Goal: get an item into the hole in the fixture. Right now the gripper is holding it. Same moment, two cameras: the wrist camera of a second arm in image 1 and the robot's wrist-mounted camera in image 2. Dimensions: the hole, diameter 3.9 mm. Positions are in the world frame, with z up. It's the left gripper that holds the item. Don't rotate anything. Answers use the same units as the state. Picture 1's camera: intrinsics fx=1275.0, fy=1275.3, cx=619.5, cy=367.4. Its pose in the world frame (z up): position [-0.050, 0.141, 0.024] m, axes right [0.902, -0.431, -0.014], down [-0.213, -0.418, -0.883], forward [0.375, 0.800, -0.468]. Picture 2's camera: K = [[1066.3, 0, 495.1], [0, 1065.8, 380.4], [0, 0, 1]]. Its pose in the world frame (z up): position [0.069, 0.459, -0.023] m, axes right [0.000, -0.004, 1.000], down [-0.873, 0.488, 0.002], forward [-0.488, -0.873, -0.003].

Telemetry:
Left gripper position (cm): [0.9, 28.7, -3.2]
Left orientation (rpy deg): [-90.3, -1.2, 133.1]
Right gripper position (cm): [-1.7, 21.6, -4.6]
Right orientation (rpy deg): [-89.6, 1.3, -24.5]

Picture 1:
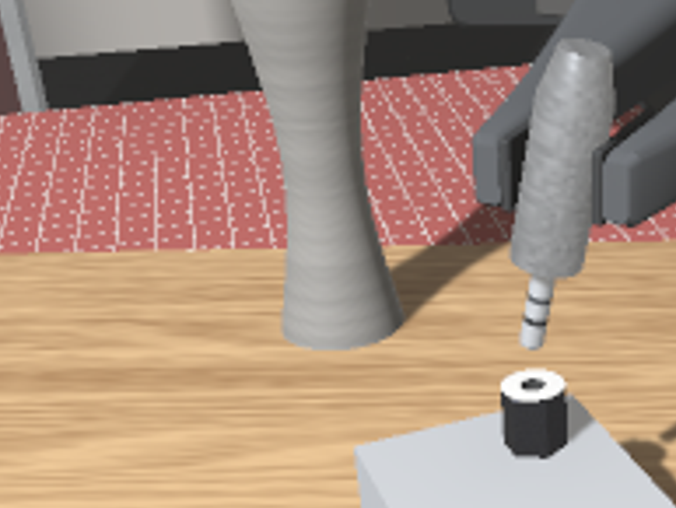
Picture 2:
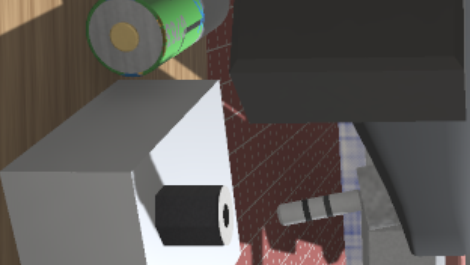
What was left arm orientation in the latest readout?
[-90.3, -1.2, 133.1]

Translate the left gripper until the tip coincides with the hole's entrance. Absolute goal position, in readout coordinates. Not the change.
[1.0, 29.0, -4.0]
